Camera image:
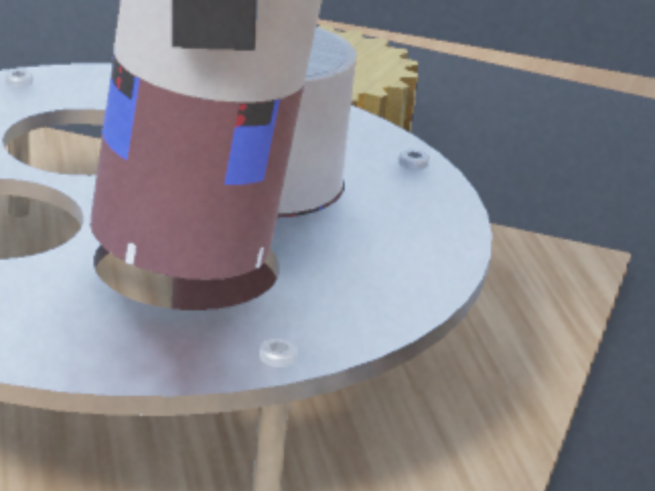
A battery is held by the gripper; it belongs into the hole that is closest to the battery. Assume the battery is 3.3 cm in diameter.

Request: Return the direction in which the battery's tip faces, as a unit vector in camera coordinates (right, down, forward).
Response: [-0.14, 0.86, 0.49]

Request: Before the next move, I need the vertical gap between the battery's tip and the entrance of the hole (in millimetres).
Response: 5 mm

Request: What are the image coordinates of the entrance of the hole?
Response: (186, 262)

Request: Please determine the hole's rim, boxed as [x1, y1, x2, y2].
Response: [93, 220, 279, 310]

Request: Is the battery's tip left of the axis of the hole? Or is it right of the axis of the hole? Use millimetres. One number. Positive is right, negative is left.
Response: -1

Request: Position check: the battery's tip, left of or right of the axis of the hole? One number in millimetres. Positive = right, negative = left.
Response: -1

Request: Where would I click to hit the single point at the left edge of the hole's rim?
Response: (93, 257)

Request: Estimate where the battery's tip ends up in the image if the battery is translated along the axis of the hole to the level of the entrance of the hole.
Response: (178, 260)

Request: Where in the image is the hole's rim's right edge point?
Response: (279, 268)

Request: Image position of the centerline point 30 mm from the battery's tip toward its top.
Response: (206, 81)

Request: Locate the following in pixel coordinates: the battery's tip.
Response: (179, 235)

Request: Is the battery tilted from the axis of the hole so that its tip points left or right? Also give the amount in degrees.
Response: left, 6 degrees

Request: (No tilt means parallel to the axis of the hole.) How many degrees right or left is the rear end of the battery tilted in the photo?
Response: 6° right.
